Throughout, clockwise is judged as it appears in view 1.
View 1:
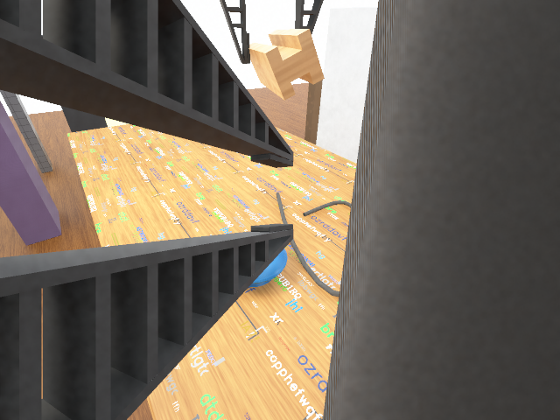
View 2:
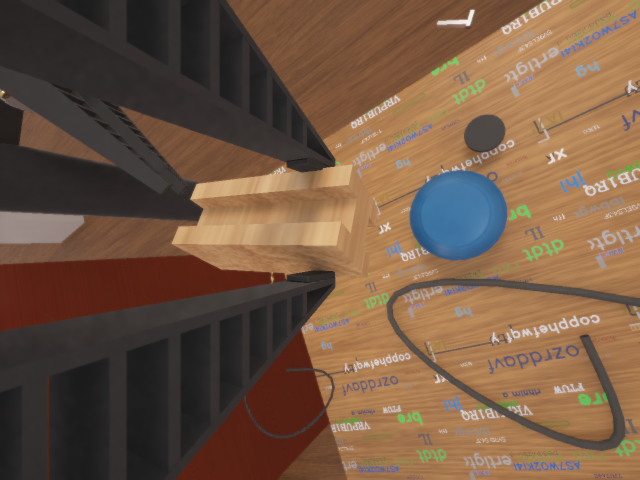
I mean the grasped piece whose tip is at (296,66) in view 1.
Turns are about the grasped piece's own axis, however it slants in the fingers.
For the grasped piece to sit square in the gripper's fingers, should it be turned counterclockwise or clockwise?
Clockwise
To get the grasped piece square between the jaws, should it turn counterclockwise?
No
